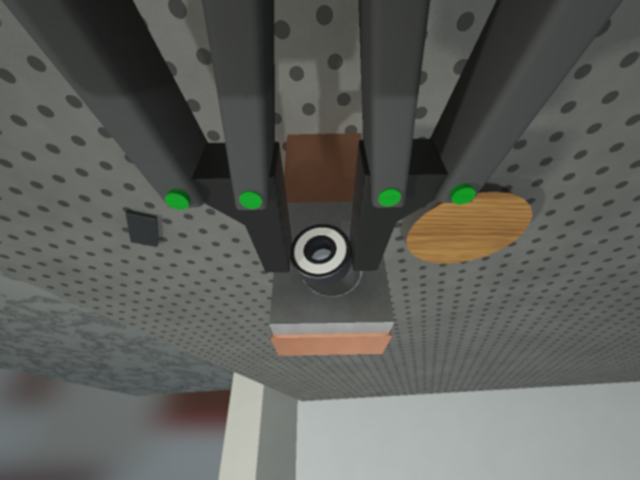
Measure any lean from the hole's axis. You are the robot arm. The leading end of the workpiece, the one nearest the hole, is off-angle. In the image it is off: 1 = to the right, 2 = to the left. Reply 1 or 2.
1
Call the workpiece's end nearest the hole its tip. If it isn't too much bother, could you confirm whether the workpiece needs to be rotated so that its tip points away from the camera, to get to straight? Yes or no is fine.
No
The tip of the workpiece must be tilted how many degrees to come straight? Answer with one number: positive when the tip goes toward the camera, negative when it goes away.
+6°
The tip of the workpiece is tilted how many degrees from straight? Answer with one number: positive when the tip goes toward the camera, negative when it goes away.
-6°
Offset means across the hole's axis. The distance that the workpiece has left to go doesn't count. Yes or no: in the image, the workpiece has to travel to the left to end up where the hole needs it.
No
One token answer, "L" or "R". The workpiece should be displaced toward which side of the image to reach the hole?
R
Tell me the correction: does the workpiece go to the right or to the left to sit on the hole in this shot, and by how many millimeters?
To the right, 2.8 millimeters
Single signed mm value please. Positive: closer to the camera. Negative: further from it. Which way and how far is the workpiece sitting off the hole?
0.7
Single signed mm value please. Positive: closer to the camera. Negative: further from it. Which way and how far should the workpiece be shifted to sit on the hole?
-0.7
